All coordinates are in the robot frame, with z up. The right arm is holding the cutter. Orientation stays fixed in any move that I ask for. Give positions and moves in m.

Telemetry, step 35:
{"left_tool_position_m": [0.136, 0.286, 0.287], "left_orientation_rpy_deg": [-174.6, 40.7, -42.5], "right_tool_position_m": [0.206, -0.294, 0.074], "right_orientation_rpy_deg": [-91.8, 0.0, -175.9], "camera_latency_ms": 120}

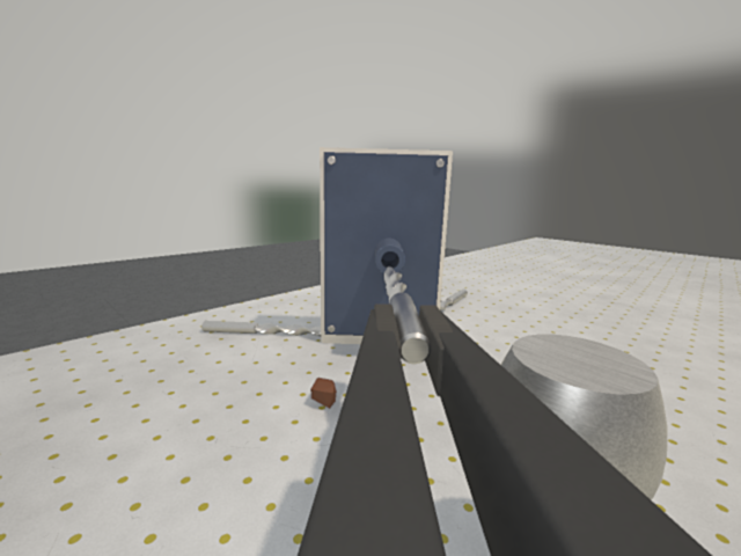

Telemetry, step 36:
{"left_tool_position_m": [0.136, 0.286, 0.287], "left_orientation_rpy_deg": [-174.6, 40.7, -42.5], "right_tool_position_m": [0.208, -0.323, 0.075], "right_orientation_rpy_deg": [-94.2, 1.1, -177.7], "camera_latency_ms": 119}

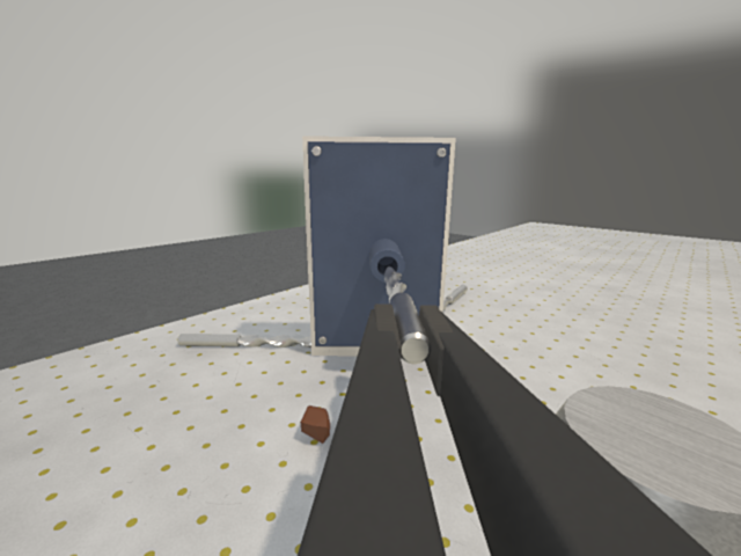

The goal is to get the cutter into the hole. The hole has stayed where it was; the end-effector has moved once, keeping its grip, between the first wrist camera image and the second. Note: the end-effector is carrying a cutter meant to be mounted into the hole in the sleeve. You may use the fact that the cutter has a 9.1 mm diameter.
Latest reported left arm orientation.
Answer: [-174.6, 40.7, -42.5]
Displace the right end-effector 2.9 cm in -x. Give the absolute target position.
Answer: [0.179, -0.323, 0.075]
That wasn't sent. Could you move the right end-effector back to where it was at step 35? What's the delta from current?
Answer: [-0.002, 0.029, -0.001]
